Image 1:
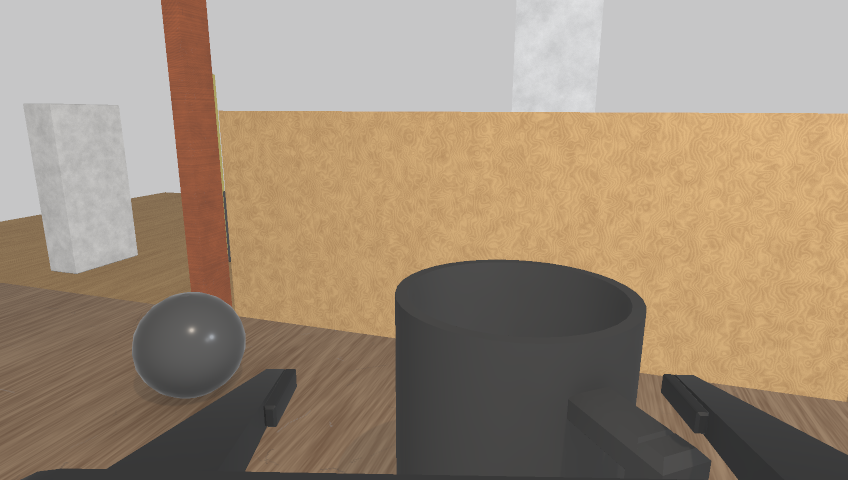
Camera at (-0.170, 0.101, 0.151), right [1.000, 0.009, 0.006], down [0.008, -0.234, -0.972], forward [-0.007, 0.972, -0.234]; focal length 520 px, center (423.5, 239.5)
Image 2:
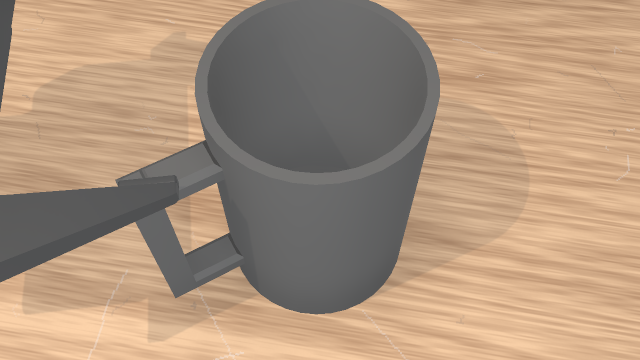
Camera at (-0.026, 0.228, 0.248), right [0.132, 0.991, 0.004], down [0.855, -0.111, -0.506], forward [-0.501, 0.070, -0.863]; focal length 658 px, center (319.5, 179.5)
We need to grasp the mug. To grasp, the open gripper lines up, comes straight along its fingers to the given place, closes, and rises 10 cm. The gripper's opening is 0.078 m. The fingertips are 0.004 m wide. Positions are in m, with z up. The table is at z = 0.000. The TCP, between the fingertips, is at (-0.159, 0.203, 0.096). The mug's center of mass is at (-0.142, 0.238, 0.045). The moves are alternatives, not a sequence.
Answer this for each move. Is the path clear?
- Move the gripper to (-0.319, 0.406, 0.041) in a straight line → No
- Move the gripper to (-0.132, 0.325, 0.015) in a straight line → No
